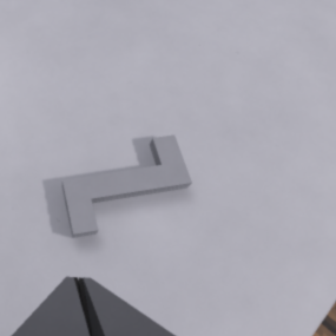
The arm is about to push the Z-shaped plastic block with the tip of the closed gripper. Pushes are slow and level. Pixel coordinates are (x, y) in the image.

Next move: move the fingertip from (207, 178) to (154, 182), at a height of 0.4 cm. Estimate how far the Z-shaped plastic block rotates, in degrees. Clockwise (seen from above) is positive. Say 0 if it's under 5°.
0

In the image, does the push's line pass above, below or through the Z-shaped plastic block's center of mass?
Through it

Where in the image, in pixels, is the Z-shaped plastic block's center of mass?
(125, 184)

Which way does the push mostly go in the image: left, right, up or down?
left
